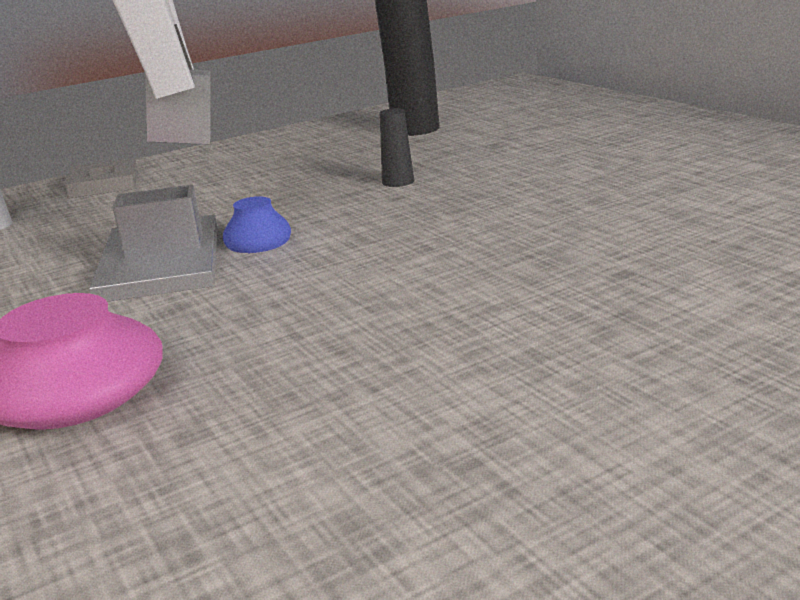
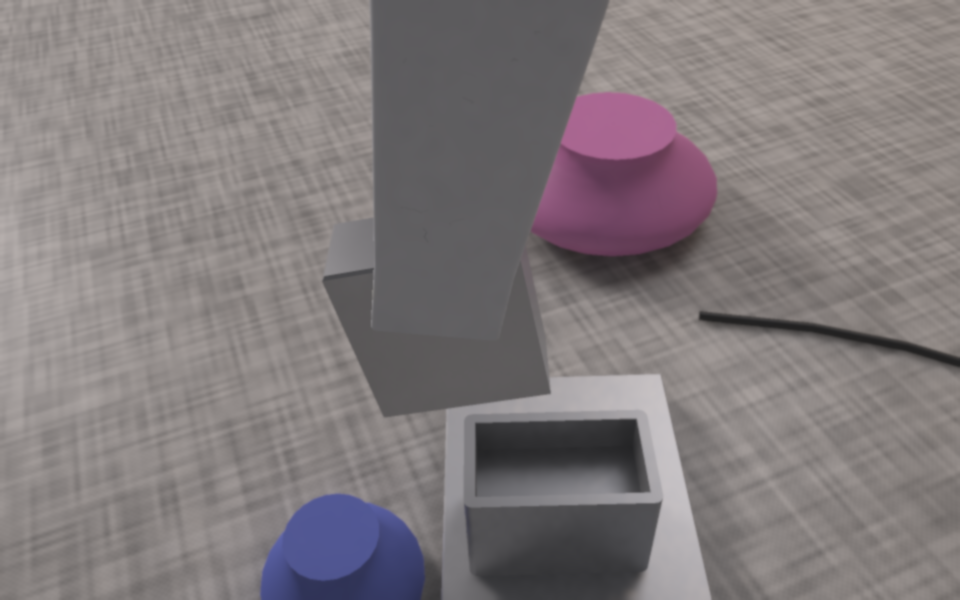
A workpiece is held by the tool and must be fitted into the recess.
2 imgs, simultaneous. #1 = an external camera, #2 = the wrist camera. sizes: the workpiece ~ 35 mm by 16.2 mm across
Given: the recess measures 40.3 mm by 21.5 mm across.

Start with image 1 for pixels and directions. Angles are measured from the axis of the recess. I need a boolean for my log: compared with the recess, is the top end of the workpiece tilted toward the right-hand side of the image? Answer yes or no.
yes
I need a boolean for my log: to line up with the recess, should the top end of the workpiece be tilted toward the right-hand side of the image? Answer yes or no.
no
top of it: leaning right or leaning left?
right
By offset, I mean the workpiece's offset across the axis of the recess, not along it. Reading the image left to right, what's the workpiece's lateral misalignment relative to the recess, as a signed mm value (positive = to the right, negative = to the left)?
+20.8 mm
